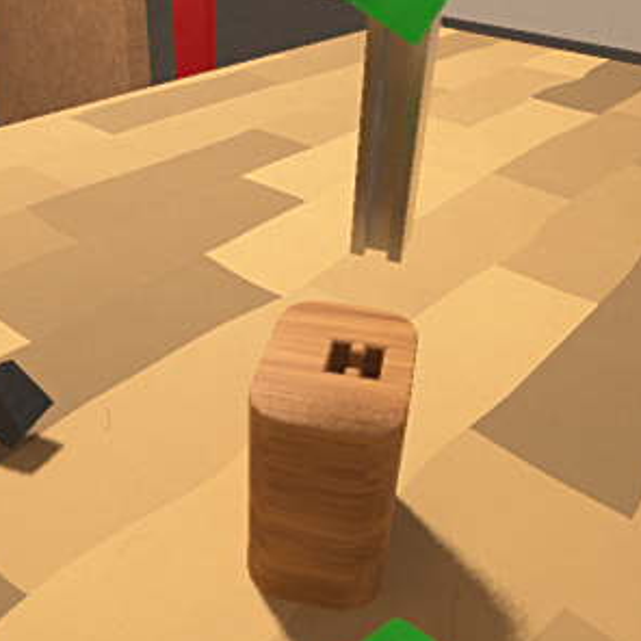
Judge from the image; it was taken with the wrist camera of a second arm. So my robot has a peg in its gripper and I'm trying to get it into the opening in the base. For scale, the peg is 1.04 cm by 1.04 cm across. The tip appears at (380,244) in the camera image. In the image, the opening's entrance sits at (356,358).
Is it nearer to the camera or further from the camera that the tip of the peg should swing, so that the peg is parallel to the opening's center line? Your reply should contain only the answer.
Nearer

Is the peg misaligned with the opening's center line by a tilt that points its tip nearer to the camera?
No
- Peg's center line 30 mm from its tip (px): (395,105)

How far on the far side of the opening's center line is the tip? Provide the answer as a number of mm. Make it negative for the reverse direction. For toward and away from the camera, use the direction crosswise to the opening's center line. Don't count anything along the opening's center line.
3.0
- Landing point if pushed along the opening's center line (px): (368,352)
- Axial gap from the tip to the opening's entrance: 27.3 mm

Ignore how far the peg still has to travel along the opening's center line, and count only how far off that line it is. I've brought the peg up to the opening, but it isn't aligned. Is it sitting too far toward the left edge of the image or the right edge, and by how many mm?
The right edge, 2.6 mm

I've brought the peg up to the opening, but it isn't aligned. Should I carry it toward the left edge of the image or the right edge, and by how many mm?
The left edge, 2.6 mm

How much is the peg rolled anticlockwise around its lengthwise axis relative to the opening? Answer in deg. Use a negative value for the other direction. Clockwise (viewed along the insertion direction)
-7

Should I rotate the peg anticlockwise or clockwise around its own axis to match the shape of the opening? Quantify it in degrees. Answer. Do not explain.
Anticlockwise, 7°
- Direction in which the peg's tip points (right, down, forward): [0.00, 0.78, 0.63]
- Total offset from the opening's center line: 4.0 mm
